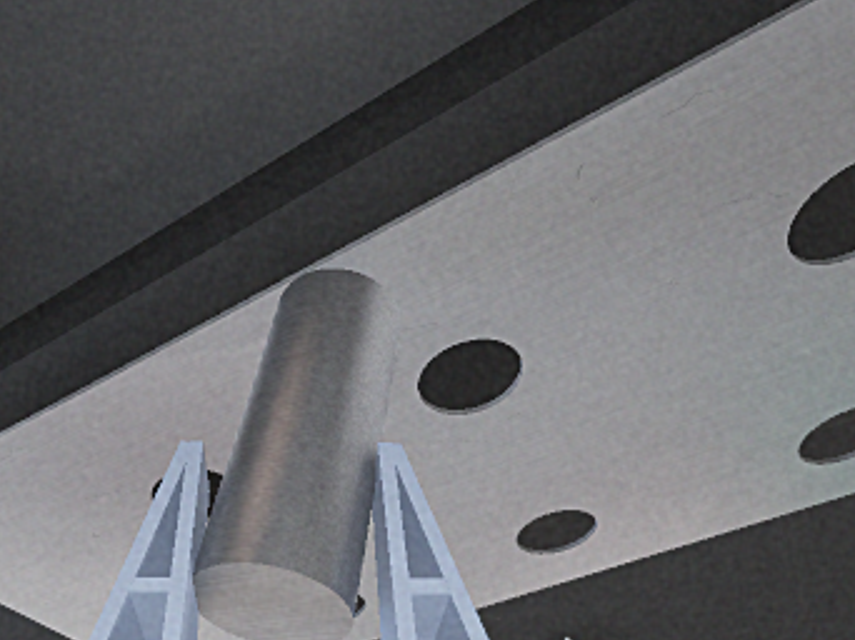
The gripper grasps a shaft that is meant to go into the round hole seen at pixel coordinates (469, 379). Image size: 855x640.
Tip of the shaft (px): (338, 321)
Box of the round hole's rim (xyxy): [417, 339, 522, 415]
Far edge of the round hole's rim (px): (475, 412)
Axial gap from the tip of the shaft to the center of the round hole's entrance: 0.0124 m
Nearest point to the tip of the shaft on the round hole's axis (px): (482, 422)
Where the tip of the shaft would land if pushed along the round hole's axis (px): (331, 276)
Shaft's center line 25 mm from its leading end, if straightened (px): (355, 432)

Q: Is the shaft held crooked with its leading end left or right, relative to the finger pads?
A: Right

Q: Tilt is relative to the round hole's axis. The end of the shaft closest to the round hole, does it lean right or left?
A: It leans right.

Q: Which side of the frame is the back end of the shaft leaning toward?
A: Left

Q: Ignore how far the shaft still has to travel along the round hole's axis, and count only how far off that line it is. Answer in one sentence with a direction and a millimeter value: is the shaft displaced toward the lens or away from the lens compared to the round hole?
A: It is displaced 35.0 mm toward the lens.

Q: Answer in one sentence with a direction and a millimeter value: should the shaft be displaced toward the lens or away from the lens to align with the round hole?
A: It should be displaced 35.0 mm away from the lens.
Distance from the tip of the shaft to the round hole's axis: 0.0408 m
